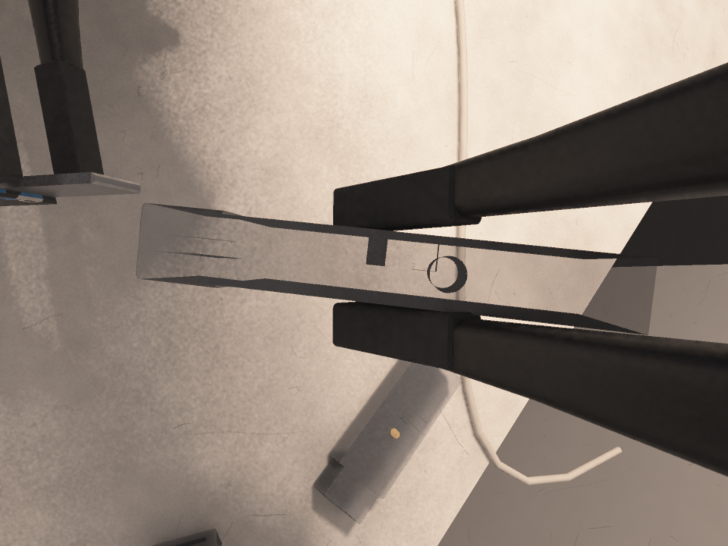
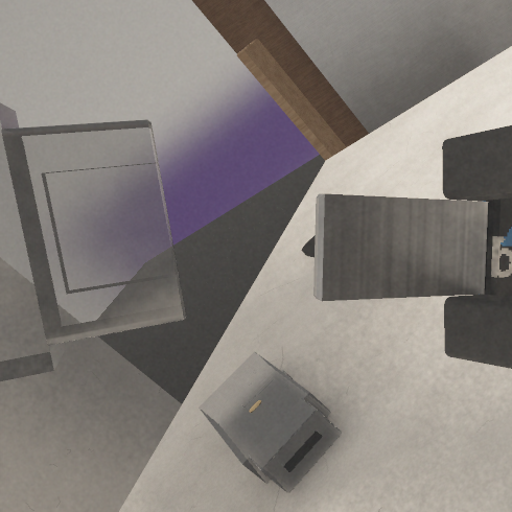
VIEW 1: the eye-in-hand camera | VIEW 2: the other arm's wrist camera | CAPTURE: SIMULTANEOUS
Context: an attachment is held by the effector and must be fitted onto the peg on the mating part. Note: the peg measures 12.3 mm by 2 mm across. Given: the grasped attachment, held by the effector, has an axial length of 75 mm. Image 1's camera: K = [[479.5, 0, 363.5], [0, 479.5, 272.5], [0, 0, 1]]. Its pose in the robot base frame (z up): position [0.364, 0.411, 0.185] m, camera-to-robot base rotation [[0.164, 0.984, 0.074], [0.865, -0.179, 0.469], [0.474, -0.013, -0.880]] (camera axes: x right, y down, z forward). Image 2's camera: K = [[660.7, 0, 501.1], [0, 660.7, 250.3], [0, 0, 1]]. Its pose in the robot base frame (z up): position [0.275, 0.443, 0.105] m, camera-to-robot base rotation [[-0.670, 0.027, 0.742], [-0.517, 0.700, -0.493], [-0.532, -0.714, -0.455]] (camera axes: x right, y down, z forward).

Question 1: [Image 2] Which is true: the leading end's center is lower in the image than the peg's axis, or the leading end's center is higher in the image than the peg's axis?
Higher
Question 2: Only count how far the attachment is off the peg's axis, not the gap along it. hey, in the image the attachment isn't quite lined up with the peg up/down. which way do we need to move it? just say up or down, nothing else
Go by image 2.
down
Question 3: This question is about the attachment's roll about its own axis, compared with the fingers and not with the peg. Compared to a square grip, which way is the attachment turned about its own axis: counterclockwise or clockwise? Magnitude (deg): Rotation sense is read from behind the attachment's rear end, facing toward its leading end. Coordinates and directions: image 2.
1 degree counterclockwise
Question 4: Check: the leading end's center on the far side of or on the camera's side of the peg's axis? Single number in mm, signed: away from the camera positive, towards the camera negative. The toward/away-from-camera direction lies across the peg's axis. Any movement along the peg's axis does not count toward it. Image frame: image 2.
12
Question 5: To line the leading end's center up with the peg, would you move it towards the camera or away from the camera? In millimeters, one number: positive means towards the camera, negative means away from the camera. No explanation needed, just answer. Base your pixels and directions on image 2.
12
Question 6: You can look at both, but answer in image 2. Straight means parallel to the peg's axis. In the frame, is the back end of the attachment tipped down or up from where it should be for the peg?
down
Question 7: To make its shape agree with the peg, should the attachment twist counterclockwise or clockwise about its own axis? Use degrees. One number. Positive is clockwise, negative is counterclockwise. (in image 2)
0
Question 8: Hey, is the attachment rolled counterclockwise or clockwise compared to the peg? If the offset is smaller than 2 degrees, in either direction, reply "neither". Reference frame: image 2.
neither
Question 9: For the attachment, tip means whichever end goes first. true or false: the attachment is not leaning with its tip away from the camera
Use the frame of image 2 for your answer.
true
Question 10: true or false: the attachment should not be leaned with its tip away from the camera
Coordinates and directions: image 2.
false
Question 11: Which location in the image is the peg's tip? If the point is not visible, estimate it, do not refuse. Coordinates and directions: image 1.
(119, 183)
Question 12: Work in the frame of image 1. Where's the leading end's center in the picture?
(173, 243)
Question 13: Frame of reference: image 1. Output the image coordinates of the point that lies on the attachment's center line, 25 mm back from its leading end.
(309, 258)
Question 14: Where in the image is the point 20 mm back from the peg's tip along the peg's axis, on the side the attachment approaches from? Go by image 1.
(210, 178)
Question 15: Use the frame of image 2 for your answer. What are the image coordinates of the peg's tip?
(316, 247)
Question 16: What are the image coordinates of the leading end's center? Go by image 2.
(168, 219)
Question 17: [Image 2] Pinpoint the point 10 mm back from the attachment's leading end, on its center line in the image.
(68, 231)
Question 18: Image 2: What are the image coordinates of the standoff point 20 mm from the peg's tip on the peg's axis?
(114, 246)
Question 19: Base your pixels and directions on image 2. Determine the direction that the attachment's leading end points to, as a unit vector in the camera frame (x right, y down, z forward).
[0.88, -0.16, 0.45]
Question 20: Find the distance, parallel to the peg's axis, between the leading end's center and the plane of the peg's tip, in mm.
14 mm
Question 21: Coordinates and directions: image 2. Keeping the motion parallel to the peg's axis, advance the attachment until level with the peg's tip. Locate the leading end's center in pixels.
(287, 222)
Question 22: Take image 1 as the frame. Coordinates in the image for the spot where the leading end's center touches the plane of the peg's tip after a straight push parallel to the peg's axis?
(109, 244)
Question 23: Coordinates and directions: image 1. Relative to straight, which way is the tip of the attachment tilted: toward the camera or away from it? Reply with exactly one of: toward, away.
toward
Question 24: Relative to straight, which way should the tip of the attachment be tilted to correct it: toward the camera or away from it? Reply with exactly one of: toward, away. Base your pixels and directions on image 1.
away
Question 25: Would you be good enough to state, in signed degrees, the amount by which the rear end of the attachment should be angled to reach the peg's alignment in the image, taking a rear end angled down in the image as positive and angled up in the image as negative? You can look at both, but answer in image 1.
-7°
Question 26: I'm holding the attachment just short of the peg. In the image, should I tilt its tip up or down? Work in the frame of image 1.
Down
